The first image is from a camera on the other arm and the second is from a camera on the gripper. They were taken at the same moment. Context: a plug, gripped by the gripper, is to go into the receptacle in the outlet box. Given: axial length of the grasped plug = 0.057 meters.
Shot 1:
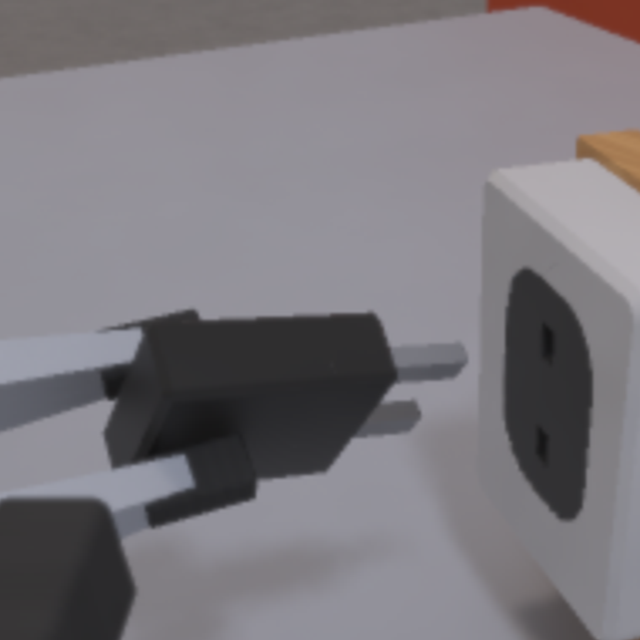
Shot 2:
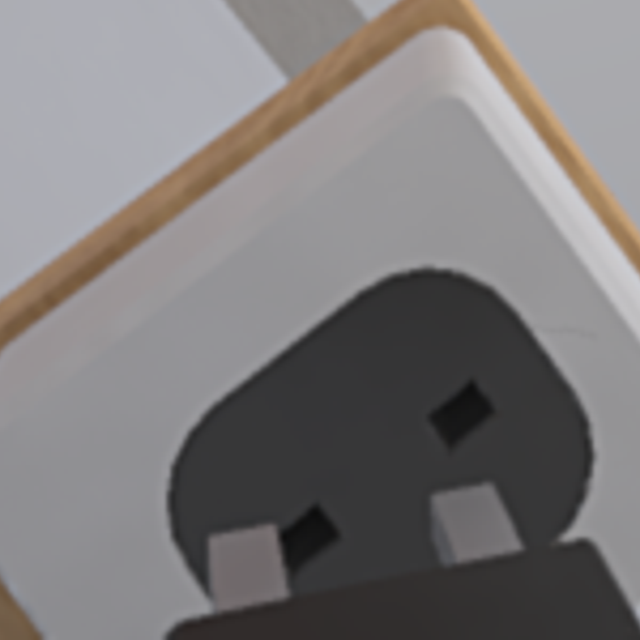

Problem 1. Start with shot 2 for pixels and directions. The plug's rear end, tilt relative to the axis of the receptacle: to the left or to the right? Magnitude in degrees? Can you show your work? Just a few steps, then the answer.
Leading end at x=353, y=527
10 mm back along its center line: x=373, y=595
If it were straight, that would be at x=351, y=599
The difference has a component of 21.5 px to the right
At about 10.98 px/mm, that's 21.5 / 10.98 = 2.0 mm
Its rear end leans asin(2.0 / 10) = 12° that way, so its leading end points to the left
Answer: right, 12°
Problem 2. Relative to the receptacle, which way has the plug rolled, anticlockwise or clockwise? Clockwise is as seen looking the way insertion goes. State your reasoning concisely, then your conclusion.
Across its leading end, its midline runs from x=208, y=555 to x=490, y=501
Matched to the receptacle, that would run from x=236, y=638 to x=465, y=422
So it's rolled about 35° clockwise
Answer: clockwise
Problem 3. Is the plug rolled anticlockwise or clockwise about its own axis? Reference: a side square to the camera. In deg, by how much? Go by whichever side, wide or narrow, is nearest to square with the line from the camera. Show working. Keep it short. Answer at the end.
Across its leading end, its midline runs from x=208, y=555 to x=490, y=501
Square to the camera, that would run from x=213, y=594 to x=485, y=463
So it's rolled about 15° clockwise
Answer: clockwise, 15°
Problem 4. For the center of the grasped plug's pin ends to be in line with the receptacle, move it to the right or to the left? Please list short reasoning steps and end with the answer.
Leading end at x=353, y=527, receptacle at x=383, y=478
Gap along the axis ≈ 19.0 mm
Pushed straight in, it lands at x=356, y=417
Its miss has a component of 26.8 px to the left
Scale that way ≈ 8.81 px/mm
Offset = 26.8 / 8.81 = 3.0 mm
Answer: right
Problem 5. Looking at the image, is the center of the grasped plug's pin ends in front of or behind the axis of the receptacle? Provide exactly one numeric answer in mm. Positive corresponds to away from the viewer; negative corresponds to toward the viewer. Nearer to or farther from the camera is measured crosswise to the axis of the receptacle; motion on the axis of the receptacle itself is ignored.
-6.9
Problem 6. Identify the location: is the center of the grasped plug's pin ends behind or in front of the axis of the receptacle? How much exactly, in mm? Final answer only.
in front, 6.9 mm
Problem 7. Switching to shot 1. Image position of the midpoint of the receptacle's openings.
x=544, y=397
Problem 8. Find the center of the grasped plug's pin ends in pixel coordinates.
x=436, y=389
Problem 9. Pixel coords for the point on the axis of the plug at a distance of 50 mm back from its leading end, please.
x=173, y=411
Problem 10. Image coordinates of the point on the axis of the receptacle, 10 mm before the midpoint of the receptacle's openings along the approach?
x=496, y=406
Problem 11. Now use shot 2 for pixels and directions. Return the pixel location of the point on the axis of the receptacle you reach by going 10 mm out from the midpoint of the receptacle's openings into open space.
x=383, y=537
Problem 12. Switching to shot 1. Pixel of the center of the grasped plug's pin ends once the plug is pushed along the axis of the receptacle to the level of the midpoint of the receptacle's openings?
x=528, y=372
